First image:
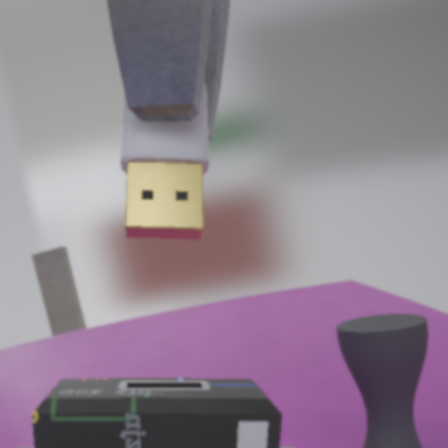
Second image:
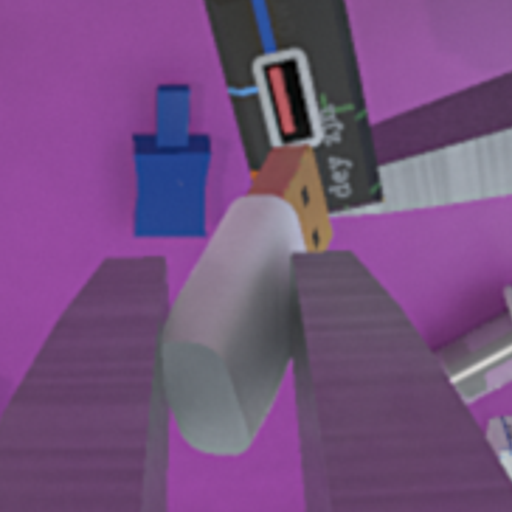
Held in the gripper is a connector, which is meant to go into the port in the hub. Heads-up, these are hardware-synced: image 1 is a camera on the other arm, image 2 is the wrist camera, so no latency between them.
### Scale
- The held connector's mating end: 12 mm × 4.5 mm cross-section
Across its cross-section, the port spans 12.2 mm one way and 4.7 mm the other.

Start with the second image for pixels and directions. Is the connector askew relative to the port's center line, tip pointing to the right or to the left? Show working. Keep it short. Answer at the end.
Tip at (304, 191)
30 mm back along its center line: (218, 367)
If it were straight, that would be at (332, 361)
The difference has a component of 114.8 px to the left
At about 11.48 px/mm, that's 114.8 / 11.48 = 10.0 mm
Its tail end leans asin(10.0 / 30) = 19° that way, so its tip points to the right
So: right
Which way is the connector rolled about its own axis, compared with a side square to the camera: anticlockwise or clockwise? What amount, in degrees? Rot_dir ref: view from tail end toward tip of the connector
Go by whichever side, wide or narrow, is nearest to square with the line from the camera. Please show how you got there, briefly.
Across its tip, its midline runs from (285, 192) to (323, 189)
Square to the camera, that would run from (285, 182) to (322, 199)
So it's rolled about 34° anticlockwise
So: 34° anticlockwise
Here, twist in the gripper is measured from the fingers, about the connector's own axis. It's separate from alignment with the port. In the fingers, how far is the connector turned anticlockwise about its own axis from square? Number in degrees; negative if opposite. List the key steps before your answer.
Across its tip, its midline runs from (285, 192) to (323, 189)
Square in the fingers, that would run from (284, 188) to (323, 194)
So it's rolled about 14° anticlockwise
So: 14
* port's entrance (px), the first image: (164, 385)
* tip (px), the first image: (164, 233)
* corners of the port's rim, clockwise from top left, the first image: (127, 382), (200, 382), (203, 388), (125, 388)
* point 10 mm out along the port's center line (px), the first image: (164, 323)
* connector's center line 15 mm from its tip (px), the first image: (164, 153)
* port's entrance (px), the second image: (288, 102)
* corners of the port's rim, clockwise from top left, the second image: (261, 64), (296, 56), (314, 137), (281, 145)
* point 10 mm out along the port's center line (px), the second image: (294, 134)
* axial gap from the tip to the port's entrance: 24.3 mm
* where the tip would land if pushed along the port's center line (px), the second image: (288, 102)
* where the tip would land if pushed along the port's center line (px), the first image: (163, 385)
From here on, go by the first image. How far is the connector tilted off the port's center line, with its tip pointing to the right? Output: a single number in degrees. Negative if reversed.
-1
